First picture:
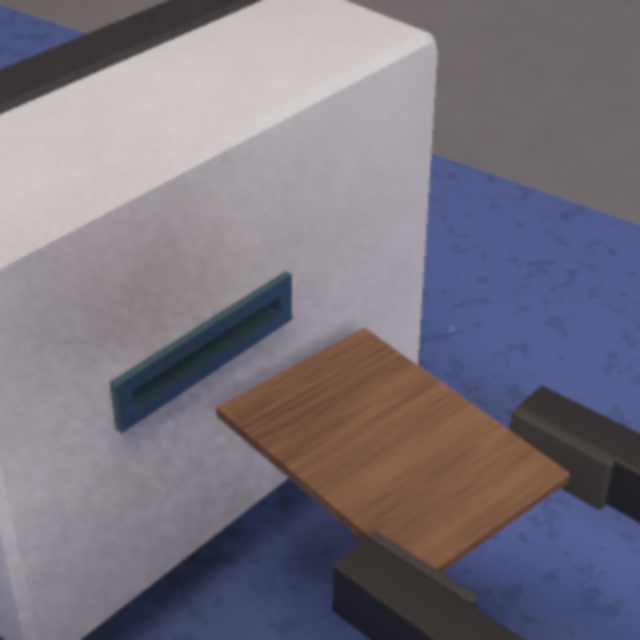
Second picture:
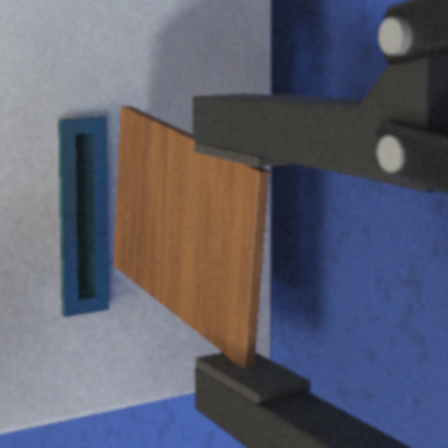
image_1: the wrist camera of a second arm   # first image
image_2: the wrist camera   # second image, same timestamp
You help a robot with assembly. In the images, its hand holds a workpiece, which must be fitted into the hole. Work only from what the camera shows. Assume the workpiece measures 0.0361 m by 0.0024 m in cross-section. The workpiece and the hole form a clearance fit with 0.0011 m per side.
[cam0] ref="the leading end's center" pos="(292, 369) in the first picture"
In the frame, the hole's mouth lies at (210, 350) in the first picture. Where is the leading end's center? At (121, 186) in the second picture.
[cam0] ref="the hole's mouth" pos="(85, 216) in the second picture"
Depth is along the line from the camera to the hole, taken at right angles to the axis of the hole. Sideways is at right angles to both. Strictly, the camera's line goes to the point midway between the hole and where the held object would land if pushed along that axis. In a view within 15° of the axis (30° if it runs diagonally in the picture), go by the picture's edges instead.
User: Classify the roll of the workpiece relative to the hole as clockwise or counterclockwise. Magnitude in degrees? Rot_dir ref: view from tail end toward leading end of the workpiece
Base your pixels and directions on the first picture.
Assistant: 0 deg

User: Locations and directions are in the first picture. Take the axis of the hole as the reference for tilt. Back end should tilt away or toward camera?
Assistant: away

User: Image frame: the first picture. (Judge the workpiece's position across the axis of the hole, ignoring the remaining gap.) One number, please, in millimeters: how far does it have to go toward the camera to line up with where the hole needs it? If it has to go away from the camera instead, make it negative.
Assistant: +8 mm

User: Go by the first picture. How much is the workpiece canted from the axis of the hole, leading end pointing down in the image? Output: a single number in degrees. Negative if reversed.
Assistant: -6

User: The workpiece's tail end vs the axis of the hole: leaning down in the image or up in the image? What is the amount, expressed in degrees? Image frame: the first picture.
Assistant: 6 deg down
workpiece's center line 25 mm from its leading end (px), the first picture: (382, 439)
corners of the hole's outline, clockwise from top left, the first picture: (132, 391), (280, 295), (280, 313), (134, 410)
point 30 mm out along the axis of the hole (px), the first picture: (330, 422)
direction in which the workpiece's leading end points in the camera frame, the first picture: [-0.68, -0.48, 0.55]
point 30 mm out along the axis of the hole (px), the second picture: (145, 242)
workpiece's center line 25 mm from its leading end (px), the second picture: (177, 221)
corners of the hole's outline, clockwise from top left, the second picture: (75, 134), (93, 132), (96, 297), (77, 300)
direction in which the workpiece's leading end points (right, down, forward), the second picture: [-0.48, -0.20, 0.85]
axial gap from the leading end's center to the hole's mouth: 13 mm
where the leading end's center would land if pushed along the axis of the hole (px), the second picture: (96, 178)
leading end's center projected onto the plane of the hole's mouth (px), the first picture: (243, 341)
